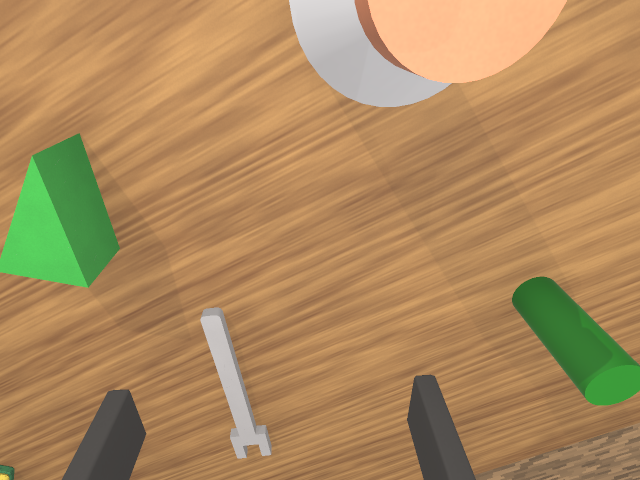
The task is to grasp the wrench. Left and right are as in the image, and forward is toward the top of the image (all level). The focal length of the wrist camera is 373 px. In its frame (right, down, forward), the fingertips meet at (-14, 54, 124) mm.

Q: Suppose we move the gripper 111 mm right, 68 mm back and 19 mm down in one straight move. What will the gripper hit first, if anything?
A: Nothing

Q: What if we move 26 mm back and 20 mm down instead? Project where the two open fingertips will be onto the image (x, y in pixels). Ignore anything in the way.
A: (173, 406) and (389, 395)

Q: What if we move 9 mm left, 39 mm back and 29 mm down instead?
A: (165, 410) and (364, 400)

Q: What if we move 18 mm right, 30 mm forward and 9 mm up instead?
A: (172, 364) and (495, 349)

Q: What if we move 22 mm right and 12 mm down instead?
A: (214, 378) and (460, 366)
